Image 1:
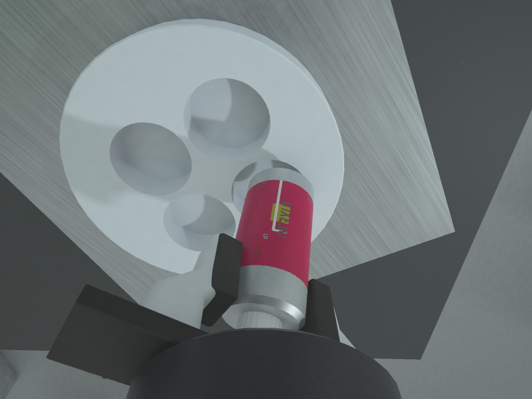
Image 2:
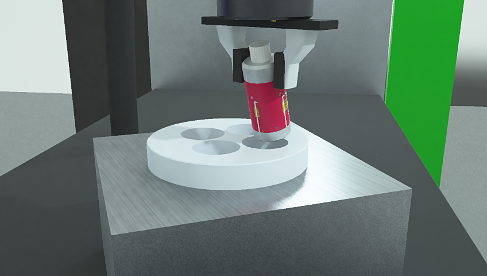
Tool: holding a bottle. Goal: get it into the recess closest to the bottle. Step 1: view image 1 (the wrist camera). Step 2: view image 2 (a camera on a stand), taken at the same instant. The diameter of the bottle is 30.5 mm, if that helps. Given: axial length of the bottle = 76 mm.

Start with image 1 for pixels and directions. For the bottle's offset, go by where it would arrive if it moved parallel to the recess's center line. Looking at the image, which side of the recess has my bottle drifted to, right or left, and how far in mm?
Right, 5.7 mm
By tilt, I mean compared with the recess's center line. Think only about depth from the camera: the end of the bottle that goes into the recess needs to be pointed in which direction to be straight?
Away from the camera
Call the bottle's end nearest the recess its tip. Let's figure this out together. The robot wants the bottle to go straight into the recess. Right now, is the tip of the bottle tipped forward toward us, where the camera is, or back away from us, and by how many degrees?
Forward toward us, 14 degrees.
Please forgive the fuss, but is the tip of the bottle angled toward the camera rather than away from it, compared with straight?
Yes
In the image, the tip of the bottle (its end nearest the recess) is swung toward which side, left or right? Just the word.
right
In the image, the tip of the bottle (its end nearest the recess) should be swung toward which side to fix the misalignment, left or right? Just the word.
left
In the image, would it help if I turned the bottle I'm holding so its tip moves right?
No
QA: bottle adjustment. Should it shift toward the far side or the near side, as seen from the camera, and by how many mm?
Far side, 5.9 mm
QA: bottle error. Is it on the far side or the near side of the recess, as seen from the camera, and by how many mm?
Near side, 5.9 mm
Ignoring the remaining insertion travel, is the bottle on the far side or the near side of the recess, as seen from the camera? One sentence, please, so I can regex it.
It is on the near side.
